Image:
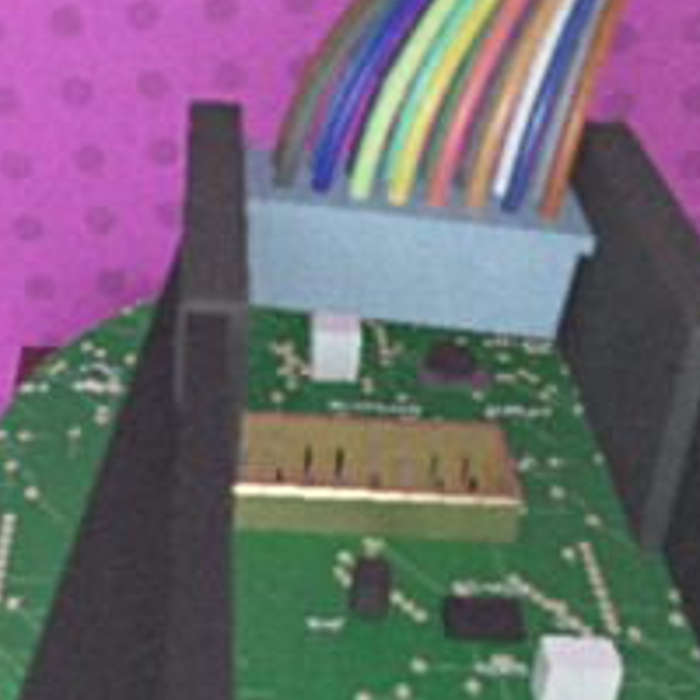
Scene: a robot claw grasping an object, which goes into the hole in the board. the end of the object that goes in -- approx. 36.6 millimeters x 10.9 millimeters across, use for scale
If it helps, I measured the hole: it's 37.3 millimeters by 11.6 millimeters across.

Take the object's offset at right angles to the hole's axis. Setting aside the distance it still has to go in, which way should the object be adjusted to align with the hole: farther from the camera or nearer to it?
Farther

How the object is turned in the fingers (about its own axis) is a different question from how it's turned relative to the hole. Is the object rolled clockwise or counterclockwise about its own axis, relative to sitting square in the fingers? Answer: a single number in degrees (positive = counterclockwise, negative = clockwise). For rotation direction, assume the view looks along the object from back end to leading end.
0

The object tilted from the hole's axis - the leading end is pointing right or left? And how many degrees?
Left, 4°

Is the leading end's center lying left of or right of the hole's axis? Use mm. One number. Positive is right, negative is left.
+0.9

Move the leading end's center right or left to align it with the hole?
Left
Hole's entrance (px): [359, 453]
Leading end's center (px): [388, 292]
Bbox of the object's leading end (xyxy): [231, 247, 556, 340]
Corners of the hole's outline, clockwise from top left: [217, 415], [492, 429], [511, 494], [217, 479]
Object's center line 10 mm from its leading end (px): [405, 220]
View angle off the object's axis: 55°
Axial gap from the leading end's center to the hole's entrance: 30.8 mm
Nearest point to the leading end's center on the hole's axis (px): [385, 256]
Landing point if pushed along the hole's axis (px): [361, 495]
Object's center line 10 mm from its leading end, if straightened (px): [398, 219]
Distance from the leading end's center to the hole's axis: 7.2 mm
